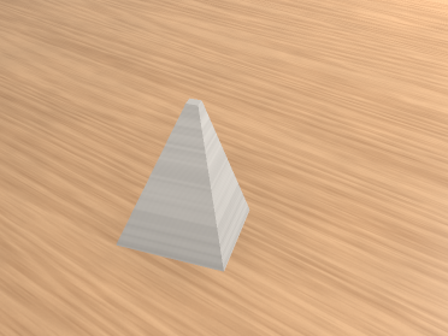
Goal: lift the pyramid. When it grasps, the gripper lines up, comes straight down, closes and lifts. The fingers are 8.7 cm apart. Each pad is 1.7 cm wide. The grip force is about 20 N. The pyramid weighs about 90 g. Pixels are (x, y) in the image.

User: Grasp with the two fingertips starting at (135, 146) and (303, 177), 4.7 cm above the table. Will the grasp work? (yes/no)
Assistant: yes
